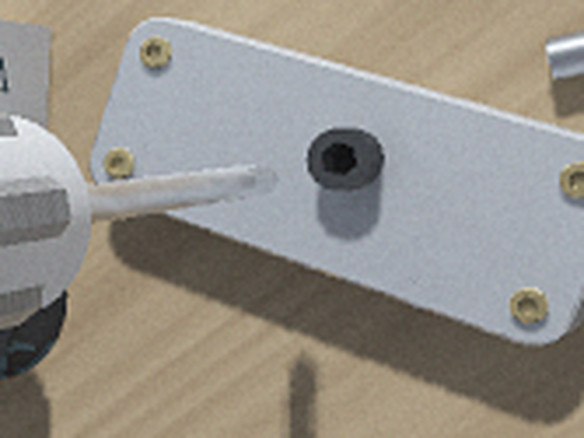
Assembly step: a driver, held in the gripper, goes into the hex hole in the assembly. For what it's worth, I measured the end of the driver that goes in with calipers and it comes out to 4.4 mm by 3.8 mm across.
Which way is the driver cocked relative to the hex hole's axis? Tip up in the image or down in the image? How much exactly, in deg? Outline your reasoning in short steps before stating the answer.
Tip at (264, 179)
50 mm back along its center line: (117, 200)
If it were straight, that would be at (121, 184)
The difference has a component of 15.1 px down in the image
At about 8.69 px/mm, that's 15.1 / 8.69 = 1.7 mm
Its rear end leans asin(1.7 / 50) = 2° that way, so its tip points up in the image
Answer: Up, 2 degrees
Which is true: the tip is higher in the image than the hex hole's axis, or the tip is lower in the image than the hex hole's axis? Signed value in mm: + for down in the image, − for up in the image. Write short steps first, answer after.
Tip at (264, 179), hex hole at (338, 159)
Gap along the axis ≈ 7.4 mm
Pushed straight in, it lands at (281, 178)
Its miss has a component of 17.8 px down in the image
Scale that way ≈ 7.1 px/mm
Offset = 17.8 / 7.1 = 2.5 mm
Answer: 2.5
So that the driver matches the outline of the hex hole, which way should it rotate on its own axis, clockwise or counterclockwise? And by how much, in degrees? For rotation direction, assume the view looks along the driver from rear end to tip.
Clockwise, 20 degrees
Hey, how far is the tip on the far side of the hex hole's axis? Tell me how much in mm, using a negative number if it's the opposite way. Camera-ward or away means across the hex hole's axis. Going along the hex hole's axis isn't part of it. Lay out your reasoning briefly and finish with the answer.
Tip at (264, 179), hex hole at (338, 159)
Gap along the axis ≈ 7.4 mm
Pushed straight in, it lands at (281, 178)
Its miss has a component of 58.0 px farther from the camera
Scale that way ≈ 7.28 px/mm
Offset = 58.0 / 7.28 = 8.0 mm
Answer: 8.0
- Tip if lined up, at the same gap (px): (323, 159)
